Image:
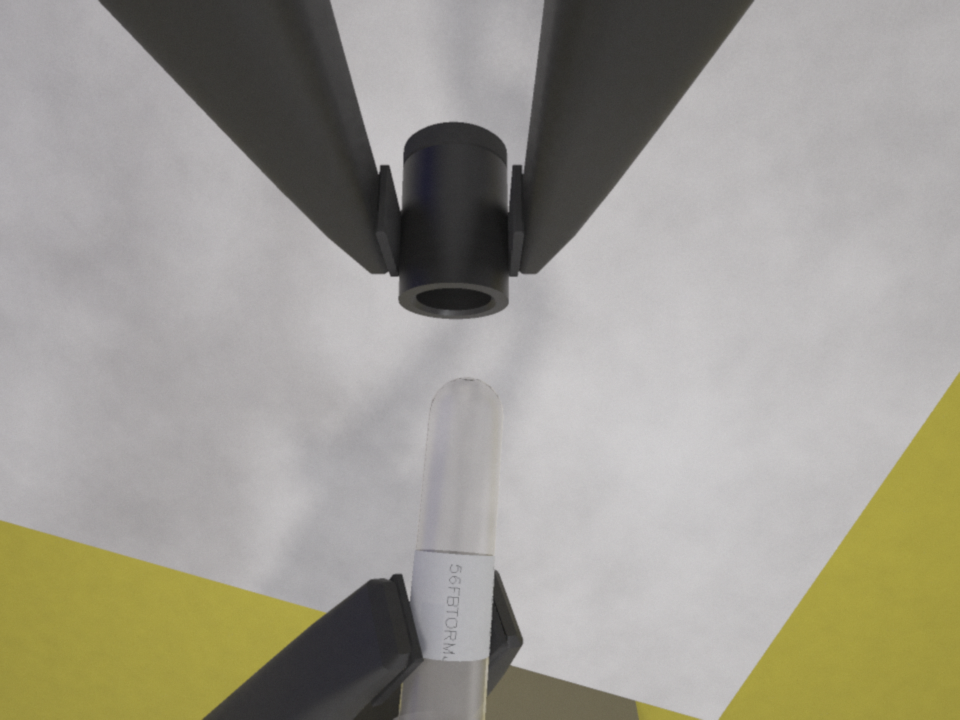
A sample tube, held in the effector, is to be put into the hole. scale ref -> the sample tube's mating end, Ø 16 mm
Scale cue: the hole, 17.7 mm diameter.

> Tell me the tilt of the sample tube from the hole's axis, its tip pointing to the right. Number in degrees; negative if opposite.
4.2

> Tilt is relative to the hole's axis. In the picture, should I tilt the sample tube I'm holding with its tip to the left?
Yes

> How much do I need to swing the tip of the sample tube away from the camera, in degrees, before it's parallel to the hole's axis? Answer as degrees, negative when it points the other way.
-3.0

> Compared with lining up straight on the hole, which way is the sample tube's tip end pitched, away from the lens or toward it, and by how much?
Away from the lens, 3.0°

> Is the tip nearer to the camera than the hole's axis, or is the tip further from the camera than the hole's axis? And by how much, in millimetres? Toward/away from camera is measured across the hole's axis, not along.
5.2 mm nearer

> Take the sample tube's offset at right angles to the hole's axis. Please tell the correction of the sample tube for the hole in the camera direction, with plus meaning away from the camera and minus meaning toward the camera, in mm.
+5.2 mm
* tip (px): (469, 378)
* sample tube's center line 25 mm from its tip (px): (459, 496)
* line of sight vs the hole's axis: 70.9°
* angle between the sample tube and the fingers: 56.2°
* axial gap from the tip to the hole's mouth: 19.2 mm
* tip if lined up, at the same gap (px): (453, 383)
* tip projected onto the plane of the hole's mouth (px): (469, 295)
